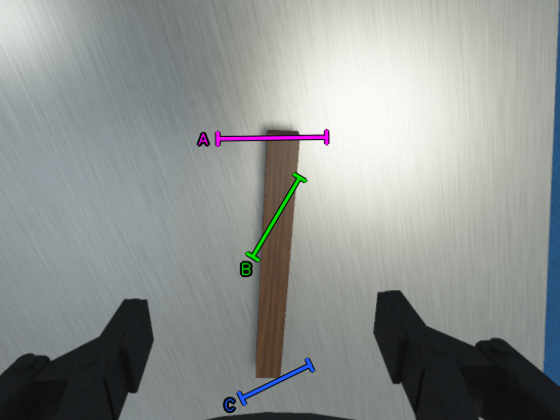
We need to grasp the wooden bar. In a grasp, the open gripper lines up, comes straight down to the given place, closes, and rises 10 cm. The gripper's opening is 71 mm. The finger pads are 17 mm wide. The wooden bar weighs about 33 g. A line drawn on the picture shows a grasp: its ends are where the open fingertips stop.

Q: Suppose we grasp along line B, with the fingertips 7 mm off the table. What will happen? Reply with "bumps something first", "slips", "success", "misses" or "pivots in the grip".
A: bumps something first
